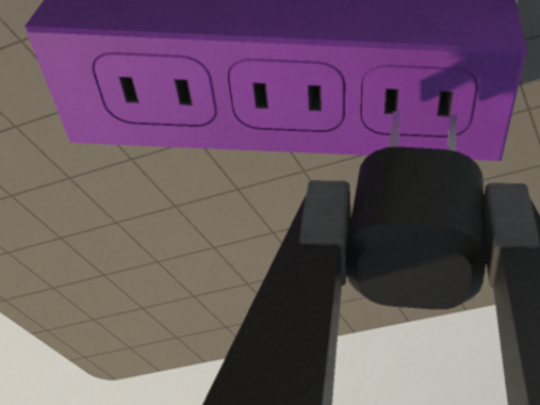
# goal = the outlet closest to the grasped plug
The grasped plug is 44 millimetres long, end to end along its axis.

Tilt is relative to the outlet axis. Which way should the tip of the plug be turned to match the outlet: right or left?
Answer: Left
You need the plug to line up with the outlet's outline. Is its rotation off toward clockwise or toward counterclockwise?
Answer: It's off toward counterclockwise.
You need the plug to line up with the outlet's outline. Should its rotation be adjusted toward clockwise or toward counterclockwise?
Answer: It should be adjusted toward clockwise.
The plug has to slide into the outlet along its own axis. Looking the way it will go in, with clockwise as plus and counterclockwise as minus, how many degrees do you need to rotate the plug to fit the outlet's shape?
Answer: +2°
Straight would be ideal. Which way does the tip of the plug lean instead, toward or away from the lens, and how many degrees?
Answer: Away from the lens, 4°
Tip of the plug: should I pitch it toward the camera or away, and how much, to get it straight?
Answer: Toward, 4°
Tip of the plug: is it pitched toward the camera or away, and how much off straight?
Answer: Away, 4°
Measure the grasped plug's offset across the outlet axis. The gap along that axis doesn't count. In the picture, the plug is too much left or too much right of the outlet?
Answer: Too much right
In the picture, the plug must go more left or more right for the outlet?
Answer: More left
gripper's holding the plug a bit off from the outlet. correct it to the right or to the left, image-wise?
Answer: to the left
